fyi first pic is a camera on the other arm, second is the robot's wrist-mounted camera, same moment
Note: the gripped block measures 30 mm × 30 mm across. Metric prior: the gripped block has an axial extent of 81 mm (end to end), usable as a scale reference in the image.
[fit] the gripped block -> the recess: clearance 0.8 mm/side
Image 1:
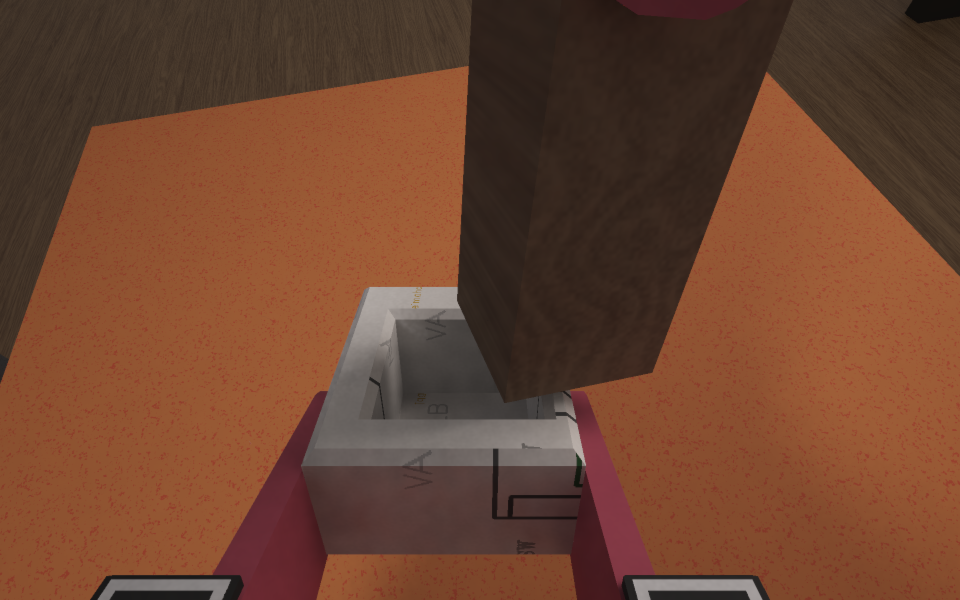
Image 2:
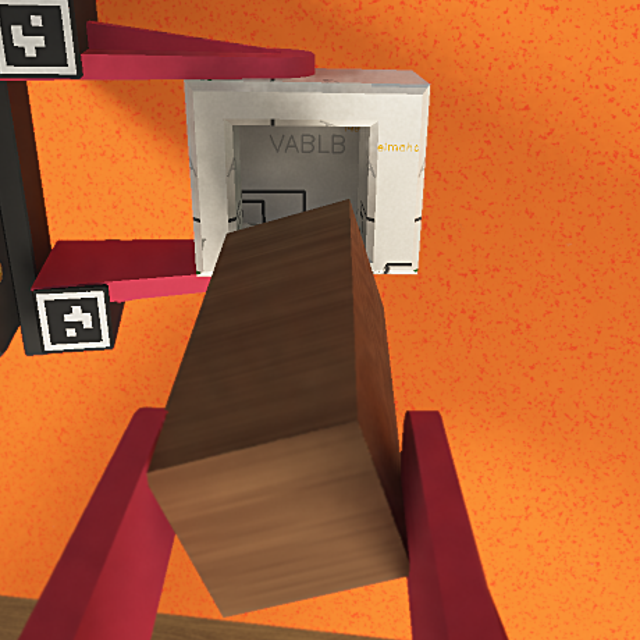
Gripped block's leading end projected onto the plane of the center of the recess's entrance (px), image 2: [307, 264]
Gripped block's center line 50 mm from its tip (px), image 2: [296, 396]

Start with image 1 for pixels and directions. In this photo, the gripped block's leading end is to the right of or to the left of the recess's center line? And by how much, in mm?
Right, 17.8 mm

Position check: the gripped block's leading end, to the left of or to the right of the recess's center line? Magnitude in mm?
Right, 17.8 mm
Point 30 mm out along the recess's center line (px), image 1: [456, 222]
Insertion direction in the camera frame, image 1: [0.00, 0.84, 0.55]
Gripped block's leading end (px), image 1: [548, 334]

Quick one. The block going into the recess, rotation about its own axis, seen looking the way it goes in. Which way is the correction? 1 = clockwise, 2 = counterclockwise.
1
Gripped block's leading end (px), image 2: [307, 271]
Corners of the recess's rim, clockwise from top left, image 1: [394, 313], [530, 313], [545, 412], [370, 412]
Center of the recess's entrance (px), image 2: [302, 194]

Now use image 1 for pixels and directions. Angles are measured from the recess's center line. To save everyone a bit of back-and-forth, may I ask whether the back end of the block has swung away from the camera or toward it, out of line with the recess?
Toward

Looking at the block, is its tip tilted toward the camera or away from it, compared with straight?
away
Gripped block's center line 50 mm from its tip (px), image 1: [598, 73]

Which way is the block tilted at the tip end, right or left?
Left

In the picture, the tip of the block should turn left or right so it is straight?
right

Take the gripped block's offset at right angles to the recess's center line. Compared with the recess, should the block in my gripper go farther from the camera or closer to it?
It should go closer to the camera.

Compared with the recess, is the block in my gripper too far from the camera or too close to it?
It's too far from the camera.
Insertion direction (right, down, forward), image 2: [-0.10, -0.39, 0.91]

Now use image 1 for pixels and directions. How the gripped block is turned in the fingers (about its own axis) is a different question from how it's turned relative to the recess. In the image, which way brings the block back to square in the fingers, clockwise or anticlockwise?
clockwise
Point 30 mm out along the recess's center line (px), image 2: [305, 237]
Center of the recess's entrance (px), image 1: [460, 356]
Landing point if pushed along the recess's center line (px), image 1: [546, 352]
